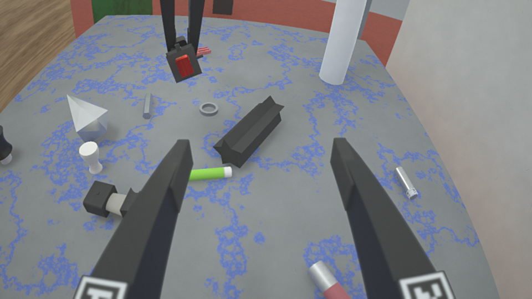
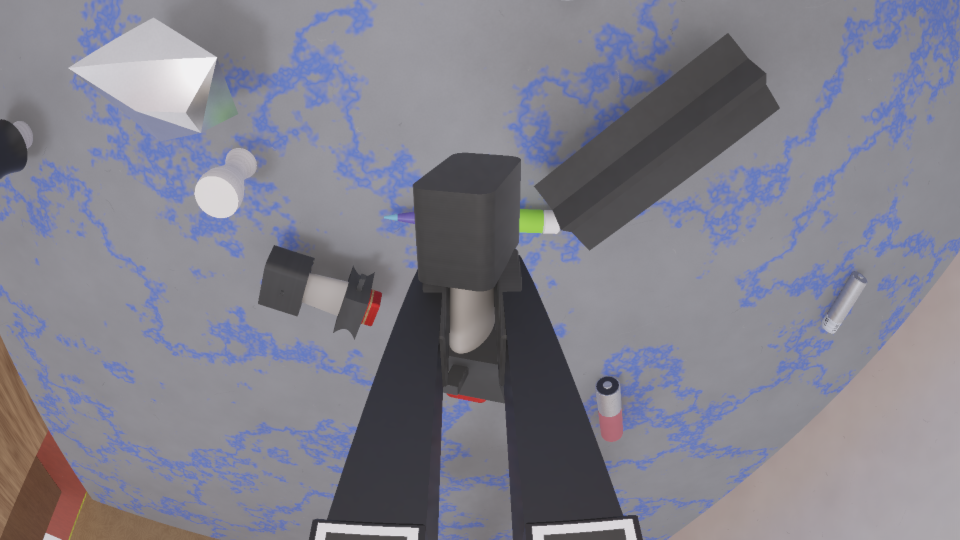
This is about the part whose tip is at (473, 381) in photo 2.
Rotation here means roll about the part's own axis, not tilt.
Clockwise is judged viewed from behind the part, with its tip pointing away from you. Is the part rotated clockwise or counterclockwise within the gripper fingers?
Clockwise

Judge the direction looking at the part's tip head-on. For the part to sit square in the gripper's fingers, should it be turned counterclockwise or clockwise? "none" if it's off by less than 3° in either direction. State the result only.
Clockwise
